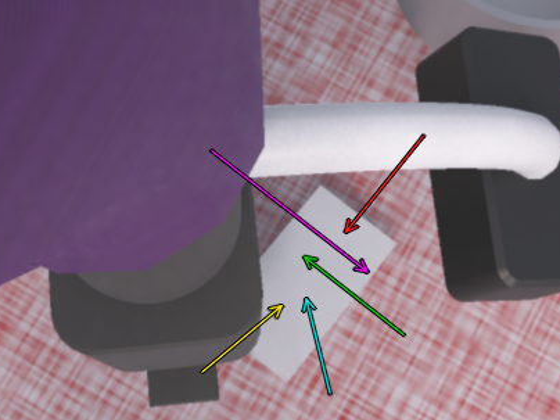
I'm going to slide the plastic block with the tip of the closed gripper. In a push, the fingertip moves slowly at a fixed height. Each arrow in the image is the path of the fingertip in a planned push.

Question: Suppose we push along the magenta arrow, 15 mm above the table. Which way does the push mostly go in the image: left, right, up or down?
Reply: right

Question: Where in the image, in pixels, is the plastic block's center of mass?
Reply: [303, 285]

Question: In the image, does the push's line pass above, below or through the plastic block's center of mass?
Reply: Above it

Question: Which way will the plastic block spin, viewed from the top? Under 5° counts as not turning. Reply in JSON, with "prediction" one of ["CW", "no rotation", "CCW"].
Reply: {"prediction": "CW"}
